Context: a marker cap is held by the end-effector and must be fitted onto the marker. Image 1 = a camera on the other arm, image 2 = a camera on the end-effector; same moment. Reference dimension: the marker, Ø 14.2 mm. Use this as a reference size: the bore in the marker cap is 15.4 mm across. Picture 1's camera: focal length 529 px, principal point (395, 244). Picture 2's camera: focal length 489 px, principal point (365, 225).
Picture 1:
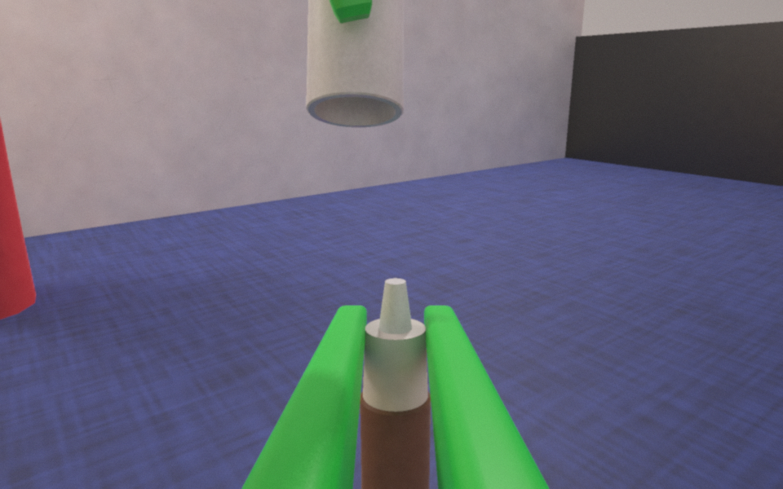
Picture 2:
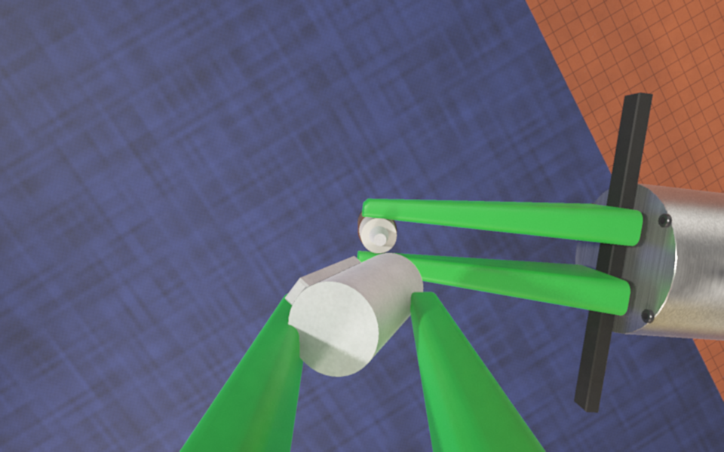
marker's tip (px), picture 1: (395, 281)
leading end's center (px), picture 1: (355, 112)
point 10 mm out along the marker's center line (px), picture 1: (395, 234)
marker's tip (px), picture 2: (380, 239)
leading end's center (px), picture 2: (390, 286)
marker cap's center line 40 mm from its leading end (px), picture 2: (337, 325)
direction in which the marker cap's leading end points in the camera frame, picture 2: [0.31, -0.07, 0.95]
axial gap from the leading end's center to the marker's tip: 34 mm
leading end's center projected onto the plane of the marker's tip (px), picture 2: (384, 262)
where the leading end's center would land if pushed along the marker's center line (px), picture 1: (357, 284)
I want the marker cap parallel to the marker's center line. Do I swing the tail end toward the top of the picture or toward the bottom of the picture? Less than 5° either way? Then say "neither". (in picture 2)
neither
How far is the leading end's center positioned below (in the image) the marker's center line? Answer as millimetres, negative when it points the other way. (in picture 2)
8
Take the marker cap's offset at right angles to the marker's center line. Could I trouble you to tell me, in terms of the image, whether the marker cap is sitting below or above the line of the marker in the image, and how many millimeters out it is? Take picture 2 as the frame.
Below, 8 mm
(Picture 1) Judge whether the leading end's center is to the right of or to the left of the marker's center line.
left
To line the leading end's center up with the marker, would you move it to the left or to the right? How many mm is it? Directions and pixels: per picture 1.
right, 8 mm
